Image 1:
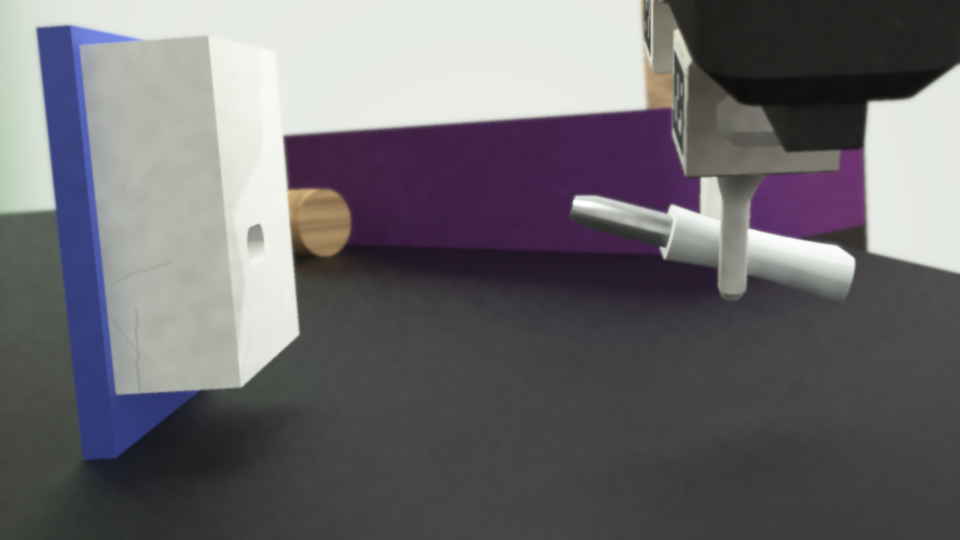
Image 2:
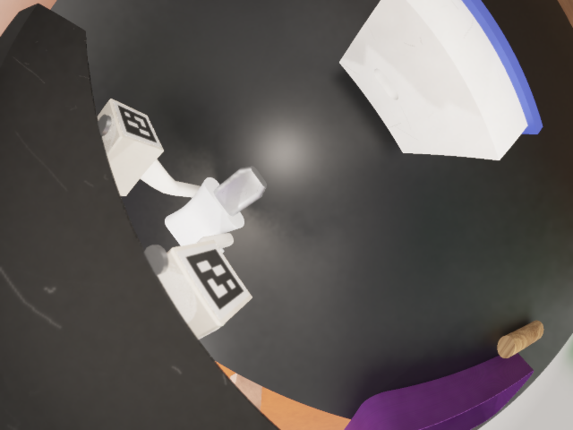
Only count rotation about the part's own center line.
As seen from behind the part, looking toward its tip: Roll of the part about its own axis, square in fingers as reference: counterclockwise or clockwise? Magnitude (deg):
17° clockwise

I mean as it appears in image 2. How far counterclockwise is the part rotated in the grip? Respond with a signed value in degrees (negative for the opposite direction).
17

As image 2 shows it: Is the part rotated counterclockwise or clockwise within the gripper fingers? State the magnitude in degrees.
17° counterclockwise

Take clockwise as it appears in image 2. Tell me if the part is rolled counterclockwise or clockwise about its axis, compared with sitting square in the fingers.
counterclockwise
